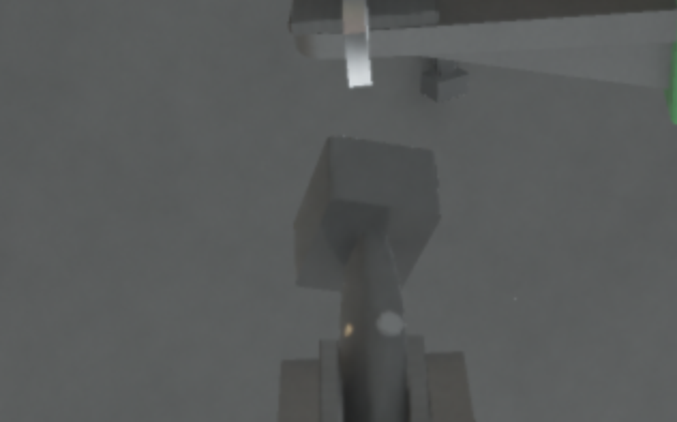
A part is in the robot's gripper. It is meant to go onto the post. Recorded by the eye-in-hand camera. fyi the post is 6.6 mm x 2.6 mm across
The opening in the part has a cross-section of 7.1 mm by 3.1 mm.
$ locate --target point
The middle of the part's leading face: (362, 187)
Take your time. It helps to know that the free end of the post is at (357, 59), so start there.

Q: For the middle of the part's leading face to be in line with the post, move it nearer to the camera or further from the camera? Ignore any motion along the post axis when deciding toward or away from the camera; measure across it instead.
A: Nearer
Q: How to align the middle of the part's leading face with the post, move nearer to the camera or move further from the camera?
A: Nearer
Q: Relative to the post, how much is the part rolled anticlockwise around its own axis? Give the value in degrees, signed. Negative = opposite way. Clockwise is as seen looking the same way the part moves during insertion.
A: -21
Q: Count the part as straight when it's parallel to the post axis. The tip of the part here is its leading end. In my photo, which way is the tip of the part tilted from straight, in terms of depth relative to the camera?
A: Toward the camera
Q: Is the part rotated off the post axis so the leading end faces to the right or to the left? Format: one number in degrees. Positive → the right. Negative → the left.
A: 0
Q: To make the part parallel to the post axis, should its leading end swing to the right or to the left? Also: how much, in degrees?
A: 0 degrees
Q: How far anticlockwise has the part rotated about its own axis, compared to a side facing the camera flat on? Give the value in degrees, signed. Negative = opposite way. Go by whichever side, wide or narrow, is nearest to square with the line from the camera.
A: -18
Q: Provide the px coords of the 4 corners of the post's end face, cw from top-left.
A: (343, 34), (366, 31), (371, 84), (349, 86)
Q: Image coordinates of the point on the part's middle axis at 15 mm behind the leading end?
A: (368, 308)
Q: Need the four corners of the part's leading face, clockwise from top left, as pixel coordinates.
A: (328, 131), (437, 148), (392, 237), (292, 224)
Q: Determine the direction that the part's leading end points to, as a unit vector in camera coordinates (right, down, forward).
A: [-0.04, -0.89, 0.45]
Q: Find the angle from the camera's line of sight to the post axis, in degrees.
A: 28
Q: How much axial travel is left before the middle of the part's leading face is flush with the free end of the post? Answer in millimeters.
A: 22 mm
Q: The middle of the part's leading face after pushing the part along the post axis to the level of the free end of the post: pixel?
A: (357, 85)
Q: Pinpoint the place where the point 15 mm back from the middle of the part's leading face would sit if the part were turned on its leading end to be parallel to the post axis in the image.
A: (365, 274)
